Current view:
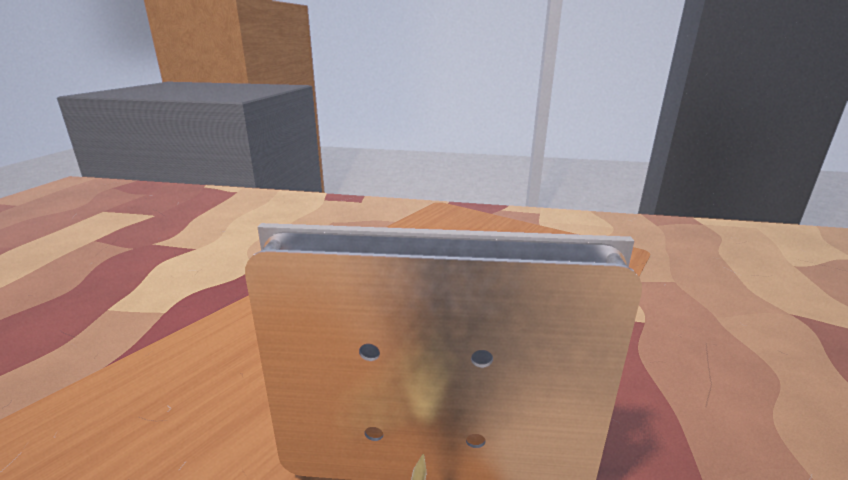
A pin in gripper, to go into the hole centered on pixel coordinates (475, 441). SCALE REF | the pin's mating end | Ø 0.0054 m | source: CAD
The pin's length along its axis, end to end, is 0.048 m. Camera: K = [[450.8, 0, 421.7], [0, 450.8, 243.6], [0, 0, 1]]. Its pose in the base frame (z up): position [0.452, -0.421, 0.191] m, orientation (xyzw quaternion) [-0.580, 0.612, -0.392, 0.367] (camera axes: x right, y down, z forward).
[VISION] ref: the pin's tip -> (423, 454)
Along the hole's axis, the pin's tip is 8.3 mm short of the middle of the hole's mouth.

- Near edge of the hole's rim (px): (476, 433)
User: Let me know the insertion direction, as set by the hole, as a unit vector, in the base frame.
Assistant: [0.99, -0.14, 0.00]
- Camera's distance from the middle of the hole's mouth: 20.9 cm
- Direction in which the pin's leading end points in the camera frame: [0.16, -0.38, 0.91]
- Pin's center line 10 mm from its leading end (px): (419, 475)
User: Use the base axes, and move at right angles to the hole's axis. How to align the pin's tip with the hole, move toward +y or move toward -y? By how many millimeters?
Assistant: 21 mm -y
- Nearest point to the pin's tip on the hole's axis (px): (476, 457)
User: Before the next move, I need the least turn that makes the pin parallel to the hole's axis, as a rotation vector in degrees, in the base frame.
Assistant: [0, -2, 4]
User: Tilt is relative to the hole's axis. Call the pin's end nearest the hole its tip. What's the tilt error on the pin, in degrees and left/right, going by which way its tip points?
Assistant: 4° right
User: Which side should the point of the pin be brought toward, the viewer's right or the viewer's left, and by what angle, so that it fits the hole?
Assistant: The viewer's left, 4°
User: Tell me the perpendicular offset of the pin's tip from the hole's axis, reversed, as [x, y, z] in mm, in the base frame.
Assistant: [-3.0, -21.5, 0.5]
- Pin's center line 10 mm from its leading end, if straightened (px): (421, 476)
